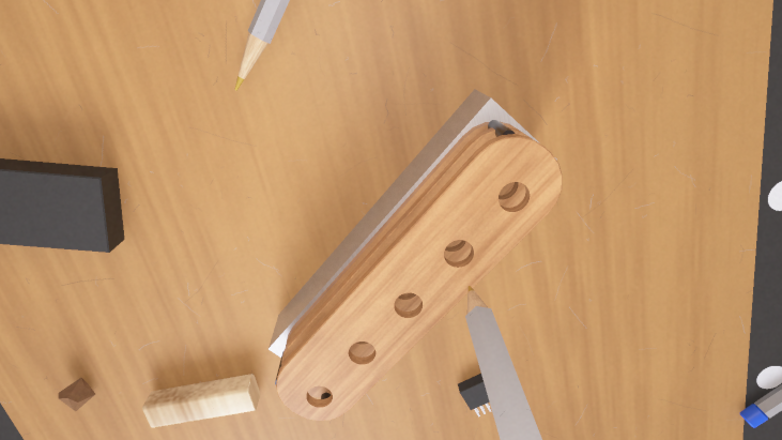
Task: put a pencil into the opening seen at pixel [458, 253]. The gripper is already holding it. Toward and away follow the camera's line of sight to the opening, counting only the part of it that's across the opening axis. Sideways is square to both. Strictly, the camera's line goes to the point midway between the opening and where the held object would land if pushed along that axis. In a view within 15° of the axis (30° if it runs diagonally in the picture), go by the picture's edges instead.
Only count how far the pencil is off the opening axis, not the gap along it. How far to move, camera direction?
13.8 mm toward the camera.

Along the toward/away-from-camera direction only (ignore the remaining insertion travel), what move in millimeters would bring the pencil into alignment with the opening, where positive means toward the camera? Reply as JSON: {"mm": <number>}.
{"mm": 13.8}

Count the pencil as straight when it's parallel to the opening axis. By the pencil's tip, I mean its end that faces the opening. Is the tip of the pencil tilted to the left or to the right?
The tip is tilted to the right.

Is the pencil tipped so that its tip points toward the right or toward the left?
Its tip points toward the right.

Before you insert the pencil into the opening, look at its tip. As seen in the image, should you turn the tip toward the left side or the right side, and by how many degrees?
The left side, 2 degrees

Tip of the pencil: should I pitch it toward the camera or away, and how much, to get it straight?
Toward, 2°
